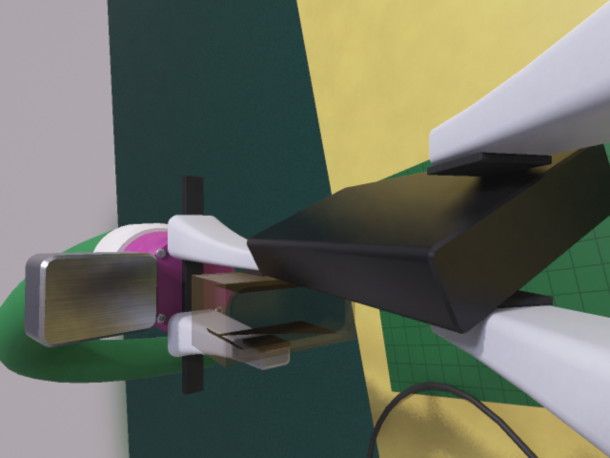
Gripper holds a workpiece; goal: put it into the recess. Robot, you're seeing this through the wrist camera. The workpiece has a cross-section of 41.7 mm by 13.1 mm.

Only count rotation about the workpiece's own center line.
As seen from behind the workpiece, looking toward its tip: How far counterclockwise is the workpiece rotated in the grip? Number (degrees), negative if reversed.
26
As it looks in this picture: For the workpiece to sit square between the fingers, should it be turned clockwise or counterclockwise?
Clockwise
